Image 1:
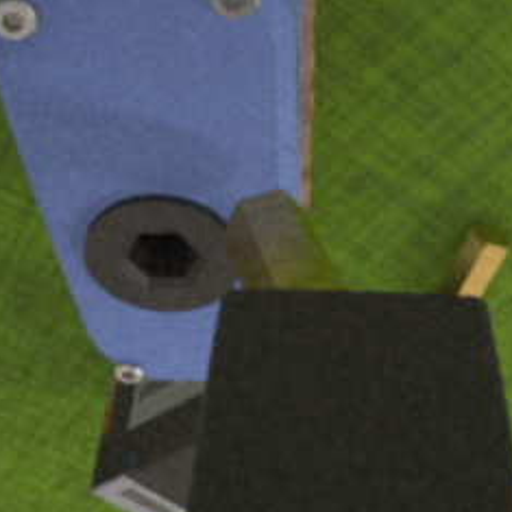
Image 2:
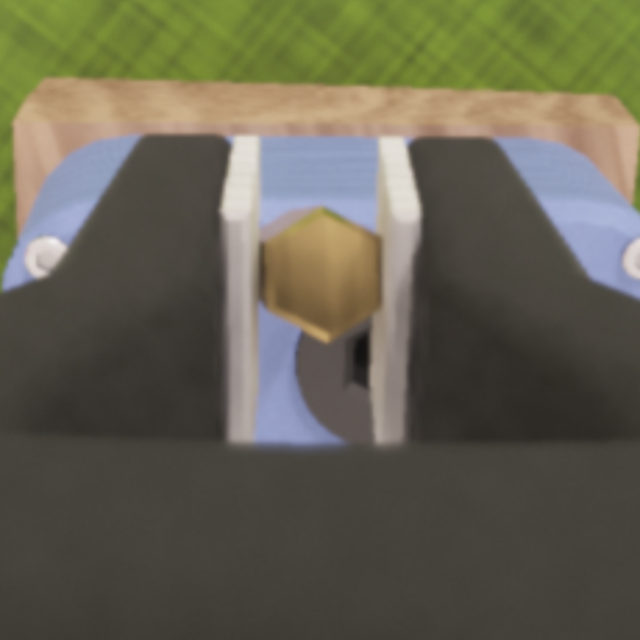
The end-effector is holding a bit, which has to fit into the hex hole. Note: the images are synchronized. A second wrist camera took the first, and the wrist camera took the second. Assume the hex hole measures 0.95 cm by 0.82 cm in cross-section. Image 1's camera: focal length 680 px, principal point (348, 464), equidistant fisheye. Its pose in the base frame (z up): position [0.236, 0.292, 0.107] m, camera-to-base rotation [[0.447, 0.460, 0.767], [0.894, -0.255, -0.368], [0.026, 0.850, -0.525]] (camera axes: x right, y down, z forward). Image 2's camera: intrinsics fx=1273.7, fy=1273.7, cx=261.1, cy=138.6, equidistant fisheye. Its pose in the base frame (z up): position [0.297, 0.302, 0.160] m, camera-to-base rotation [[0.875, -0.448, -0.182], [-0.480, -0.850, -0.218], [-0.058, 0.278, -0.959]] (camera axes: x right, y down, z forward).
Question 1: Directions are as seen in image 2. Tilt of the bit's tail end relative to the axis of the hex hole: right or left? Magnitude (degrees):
5° right

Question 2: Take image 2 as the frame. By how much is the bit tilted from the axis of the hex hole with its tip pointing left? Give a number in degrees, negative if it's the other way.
5

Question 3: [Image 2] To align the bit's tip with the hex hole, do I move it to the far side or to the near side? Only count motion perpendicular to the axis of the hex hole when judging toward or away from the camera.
far side

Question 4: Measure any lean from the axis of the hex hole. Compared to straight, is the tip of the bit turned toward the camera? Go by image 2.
No

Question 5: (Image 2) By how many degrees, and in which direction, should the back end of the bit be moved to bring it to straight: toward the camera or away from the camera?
19°, away from the camera
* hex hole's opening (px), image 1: (161, 262)
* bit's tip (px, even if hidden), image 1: (262, 218)
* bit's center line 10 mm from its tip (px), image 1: (291, 283)
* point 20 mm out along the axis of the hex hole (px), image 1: (137, 397)
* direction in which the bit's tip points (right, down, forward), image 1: [-0.36, -0.85, 0.39]
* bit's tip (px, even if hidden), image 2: (290, 259)
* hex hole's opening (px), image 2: (394, 365)
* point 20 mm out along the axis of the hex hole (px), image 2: (423, 465)
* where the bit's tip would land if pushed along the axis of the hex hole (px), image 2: (287, 242)
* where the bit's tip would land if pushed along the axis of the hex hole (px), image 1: (264, 191)
